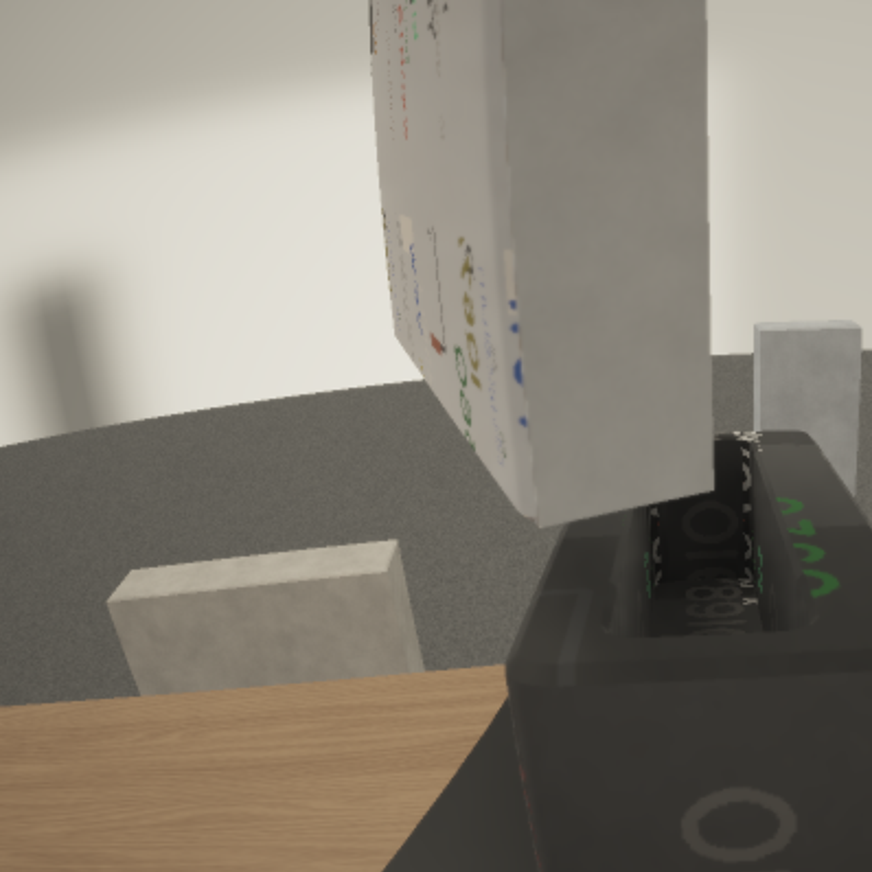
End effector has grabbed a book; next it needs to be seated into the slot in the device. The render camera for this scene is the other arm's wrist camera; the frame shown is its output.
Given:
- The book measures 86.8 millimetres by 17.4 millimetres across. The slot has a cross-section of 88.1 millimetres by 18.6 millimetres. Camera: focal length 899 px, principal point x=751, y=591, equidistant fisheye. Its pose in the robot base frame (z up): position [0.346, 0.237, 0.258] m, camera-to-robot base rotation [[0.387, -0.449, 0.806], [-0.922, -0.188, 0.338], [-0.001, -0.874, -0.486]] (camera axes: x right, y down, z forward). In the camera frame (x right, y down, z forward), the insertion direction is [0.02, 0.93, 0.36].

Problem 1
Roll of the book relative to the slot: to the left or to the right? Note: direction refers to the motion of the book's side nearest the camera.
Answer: Right
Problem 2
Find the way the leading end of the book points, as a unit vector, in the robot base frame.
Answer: [0.00, 0.00, -1.00]
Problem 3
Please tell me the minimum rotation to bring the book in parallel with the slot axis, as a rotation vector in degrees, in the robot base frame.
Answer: [-4, 7, 0]
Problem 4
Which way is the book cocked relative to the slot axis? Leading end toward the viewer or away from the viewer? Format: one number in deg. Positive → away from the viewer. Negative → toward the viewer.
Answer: 8
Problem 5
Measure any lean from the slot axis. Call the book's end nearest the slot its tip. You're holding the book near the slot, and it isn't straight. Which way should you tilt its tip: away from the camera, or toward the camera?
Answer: toward
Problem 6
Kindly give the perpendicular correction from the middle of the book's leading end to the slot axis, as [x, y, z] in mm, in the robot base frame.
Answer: [17.2, -18.2, -0.7]
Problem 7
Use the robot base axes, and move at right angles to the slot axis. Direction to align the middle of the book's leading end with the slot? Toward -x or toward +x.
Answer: +x
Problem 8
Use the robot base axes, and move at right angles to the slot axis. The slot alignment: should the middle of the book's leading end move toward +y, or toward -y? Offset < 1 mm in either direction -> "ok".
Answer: -y
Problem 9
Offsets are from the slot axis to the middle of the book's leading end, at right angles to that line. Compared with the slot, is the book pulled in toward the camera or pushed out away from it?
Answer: Pulled in
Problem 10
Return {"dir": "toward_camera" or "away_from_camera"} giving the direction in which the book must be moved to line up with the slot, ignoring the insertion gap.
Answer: {"dir": "away_from_camera"}
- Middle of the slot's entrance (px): x=701, y=500
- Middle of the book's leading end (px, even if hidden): x=503, y=385
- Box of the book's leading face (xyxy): [397, 320, 716, 527]
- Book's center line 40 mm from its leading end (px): x=480, y=59
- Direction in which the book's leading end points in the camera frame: [0.00, 0.87, 0.49]
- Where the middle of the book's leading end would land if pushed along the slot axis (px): x=516, y=524
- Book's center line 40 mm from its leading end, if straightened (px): x=487, y=66
